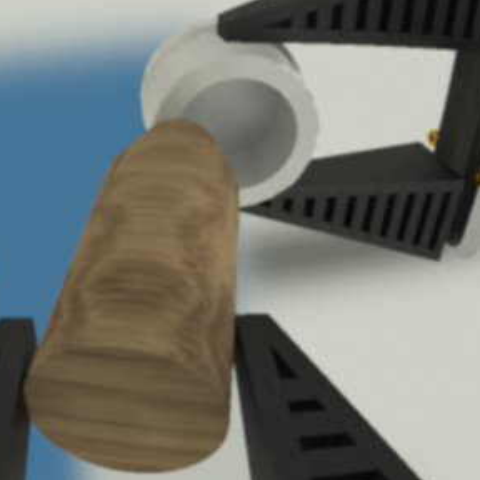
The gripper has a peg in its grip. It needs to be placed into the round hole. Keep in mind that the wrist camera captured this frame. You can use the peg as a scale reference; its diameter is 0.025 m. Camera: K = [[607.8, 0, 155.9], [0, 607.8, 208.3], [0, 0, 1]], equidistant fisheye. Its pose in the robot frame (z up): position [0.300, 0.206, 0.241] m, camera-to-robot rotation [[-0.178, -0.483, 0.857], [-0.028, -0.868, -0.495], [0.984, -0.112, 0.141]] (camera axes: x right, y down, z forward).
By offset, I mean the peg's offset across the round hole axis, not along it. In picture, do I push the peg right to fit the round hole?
Yes
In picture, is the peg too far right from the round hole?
No
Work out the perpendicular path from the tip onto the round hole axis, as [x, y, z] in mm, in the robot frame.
[-1.8, 3.2, 12.1]
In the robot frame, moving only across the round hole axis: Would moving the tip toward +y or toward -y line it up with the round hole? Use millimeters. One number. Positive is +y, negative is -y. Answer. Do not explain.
3.2
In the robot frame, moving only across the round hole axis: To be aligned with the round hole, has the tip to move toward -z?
No
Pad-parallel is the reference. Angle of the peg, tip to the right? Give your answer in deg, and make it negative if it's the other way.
10
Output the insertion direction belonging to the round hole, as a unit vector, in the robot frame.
[0.99, 0.06, 0.13]
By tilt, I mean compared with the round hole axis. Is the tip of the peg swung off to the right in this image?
Yes.
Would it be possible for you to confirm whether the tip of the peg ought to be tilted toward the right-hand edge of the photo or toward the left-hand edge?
It ought to be tilted toward the left-hand edge.
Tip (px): (178, 158)
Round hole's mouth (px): (237, 136)
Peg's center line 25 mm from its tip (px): (164, 229)
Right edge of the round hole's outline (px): (296, 120)
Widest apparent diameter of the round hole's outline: 124 px
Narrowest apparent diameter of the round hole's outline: 109 px
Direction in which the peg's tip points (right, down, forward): [0.13, -0.55, 0.83]
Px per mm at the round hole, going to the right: 4.9
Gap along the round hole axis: 2.4 mm
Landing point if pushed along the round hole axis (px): (177, 152)
